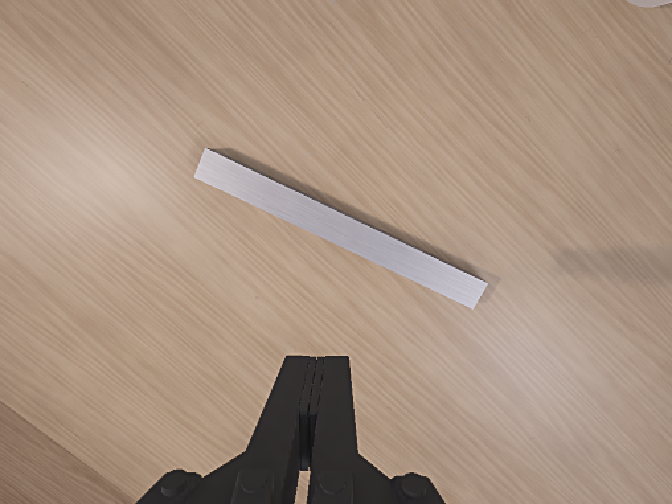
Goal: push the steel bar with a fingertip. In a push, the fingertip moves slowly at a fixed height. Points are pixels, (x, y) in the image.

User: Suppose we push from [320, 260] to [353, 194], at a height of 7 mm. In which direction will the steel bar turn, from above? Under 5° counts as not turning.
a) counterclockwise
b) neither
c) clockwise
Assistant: c
